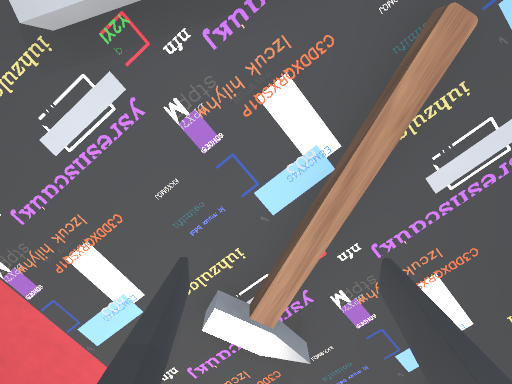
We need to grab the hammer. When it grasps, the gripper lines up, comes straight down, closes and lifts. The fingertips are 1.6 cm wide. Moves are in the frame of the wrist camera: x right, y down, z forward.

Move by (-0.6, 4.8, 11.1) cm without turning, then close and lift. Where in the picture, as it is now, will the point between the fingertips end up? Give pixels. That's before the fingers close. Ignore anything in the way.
(264, 301)

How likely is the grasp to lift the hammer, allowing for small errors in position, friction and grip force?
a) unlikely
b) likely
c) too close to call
c
